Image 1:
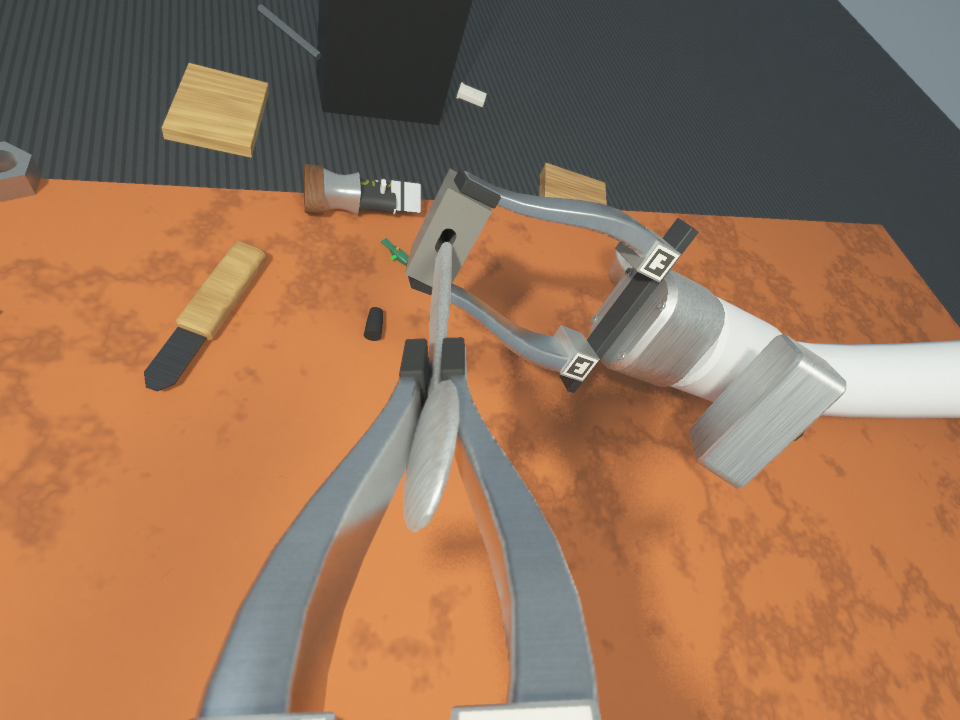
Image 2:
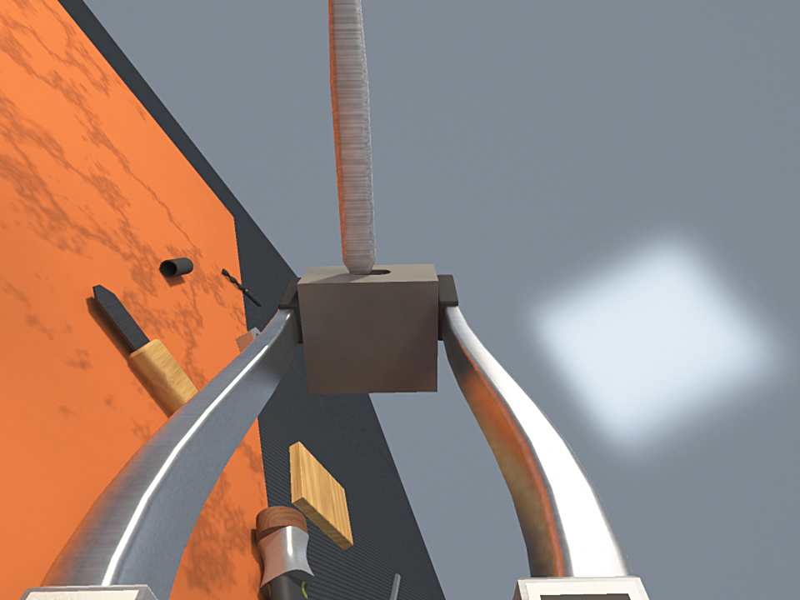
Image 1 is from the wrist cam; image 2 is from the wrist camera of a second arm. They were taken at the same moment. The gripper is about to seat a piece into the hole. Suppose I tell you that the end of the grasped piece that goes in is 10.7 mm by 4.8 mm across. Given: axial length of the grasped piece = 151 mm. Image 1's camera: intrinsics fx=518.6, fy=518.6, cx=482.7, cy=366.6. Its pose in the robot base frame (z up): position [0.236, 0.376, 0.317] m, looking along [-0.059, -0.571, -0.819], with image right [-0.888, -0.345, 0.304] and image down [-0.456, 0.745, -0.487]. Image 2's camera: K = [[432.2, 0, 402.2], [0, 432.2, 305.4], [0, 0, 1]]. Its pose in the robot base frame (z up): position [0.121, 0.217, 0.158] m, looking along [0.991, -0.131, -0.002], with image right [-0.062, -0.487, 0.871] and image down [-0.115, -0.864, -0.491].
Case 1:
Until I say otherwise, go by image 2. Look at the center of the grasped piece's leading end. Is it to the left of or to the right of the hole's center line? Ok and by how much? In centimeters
Left, 0.37 cm
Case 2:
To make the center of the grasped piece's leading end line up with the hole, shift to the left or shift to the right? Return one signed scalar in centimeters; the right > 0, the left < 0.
0.37
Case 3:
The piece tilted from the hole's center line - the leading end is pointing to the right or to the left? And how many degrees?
0°
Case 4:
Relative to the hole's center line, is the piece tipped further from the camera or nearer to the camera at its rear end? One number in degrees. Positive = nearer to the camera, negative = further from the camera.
0
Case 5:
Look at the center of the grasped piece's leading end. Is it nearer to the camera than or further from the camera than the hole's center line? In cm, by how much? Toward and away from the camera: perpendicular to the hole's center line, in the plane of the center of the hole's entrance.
Nearer, 0.08 cm
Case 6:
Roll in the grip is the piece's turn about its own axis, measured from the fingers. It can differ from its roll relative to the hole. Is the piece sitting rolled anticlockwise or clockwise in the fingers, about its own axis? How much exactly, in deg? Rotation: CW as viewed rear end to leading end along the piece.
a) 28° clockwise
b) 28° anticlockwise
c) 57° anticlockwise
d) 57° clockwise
a
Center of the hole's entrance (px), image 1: (445, 241)
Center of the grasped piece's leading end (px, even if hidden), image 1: (444, 250)
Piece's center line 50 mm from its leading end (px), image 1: (440, 298)
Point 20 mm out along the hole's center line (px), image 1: (444, 258)
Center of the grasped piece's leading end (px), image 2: (360, 272)
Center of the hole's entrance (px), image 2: (371, 272)
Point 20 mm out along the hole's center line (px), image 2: (368, 210)
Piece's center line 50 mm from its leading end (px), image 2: (350, 103)
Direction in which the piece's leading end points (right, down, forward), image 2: [0.02, 0.94, 0.34]
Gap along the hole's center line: 0.02 cm
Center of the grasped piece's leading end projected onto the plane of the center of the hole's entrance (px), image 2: (360, 273)
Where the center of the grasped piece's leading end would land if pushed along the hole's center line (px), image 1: (444, 250)
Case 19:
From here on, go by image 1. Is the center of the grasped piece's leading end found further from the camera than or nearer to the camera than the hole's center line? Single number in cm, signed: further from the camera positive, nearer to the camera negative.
0.38
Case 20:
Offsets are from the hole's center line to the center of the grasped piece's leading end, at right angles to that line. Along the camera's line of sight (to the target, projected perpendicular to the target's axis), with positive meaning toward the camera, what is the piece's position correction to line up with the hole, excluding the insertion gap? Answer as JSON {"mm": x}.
{"mm": 3.8}
